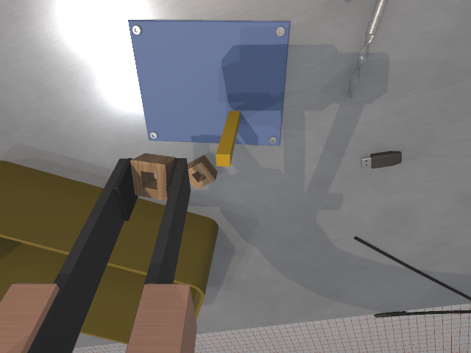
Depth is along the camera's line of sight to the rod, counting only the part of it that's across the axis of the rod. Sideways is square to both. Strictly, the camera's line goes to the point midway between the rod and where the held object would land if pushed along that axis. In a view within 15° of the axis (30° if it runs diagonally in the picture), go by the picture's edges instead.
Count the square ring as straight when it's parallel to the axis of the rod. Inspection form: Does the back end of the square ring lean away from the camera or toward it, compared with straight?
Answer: The back end leans 6° toward the camera.
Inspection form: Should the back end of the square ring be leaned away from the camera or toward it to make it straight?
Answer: The back end should be leaned 6° away from the camera.
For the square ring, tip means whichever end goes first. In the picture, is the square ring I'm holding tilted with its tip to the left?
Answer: No
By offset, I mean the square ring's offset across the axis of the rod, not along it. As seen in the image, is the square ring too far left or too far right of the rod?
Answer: Too far left
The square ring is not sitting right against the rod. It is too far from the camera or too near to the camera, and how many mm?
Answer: Too far from the camera, by 14 mm.
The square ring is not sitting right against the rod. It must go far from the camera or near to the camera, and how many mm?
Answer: Near to the camera, by 14 mm.
